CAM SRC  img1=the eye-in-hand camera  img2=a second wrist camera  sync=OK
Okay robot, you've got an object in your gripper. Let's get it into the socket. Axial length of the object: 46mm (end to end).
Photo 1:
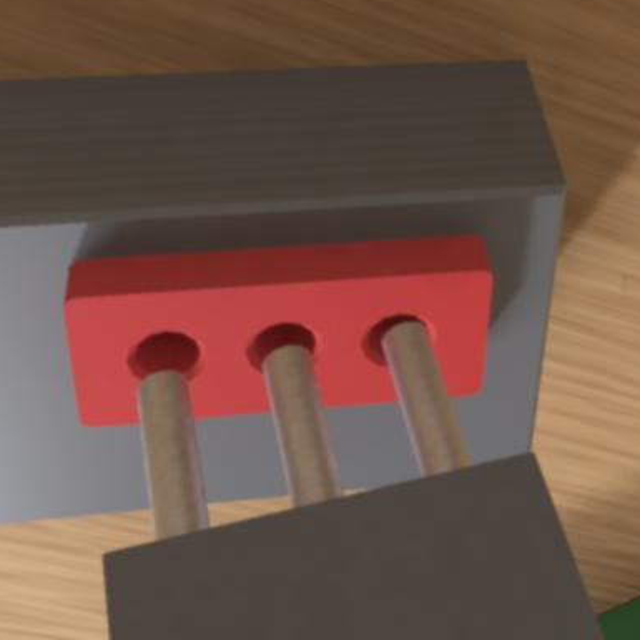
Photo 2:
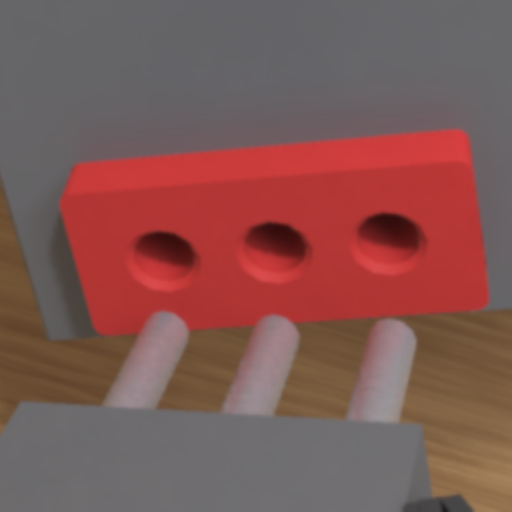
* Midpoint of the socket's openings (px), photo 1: (284, 349)
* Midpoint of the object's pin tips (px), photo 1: (287, 360)
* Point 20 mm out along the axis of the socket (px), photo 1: (292, 517)
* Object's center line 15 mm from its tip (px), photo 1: (318, 499)
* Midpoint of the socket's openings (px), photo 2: (274, 252)
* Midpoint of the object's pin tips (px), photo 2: (277, 335)
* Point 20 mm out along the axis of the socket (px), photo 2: (255, 401)
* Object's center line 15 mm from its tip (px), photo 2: (236, 441)
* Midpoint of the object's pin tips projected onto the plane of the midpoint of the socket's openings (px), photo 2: (281, 292)
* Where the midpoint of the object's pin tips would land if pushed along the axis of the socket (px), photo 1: (284, 314)
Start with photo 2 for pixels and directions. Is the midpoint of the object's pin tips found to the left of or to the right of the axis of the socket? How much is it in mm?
1 mm right
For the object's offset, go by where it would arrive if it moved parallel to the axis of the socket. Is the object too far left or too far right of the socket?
right
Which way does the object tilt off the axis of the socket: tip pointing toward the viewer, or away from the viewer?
Away
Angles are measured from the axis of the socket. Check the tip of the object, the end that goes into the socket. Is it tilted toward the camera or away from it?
Away from it
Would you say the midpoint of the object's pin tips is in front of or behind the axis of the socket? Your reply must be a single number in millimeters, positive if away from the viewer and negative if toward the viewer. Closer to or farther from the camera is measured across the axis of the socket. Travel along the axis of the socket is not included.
5
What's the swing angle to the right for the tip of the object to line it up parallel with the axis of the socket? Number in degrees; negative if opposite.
-10
